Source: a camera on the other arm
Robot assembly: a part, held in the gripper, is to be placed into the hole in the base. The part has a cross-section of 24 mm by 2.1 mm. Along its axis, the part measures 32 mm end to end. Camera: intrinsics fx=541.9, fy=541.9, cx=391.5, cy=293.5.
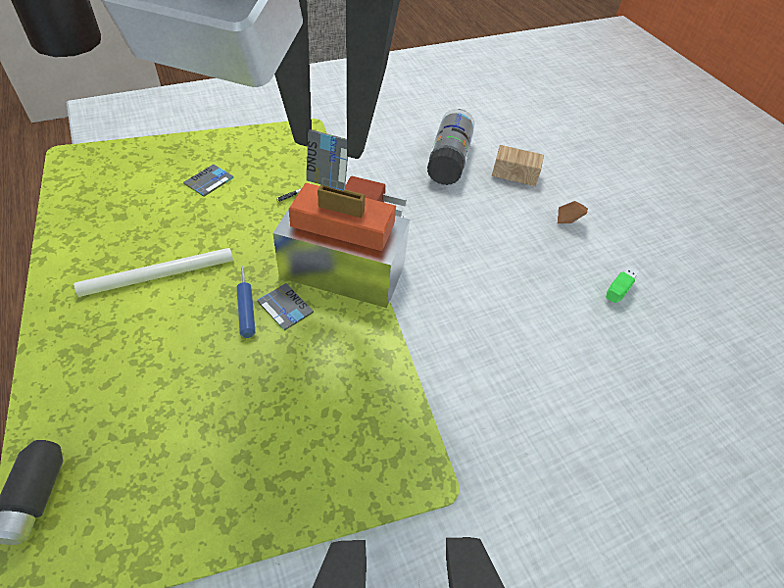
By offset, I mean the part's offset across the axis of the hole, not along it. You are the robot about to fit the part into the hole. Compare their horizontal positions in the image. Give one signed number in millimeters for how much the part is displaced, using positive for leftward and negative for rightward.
+9.6 mm

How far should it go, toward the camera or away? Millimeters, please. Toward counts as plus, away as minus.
-5.0 mm

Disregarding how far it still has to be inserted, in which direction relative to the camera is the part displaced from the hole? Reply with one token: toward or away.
toward

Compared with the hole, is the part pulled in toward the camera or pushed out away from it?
Pulled in

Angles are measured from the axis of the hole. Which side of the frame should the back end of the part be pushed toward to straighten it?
Left

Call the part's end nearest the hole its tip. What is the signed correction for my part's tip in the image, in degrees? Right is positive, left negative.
4.8°

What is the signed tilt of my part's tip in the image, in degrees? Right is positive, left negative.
-4.8°

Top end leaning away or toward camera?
away
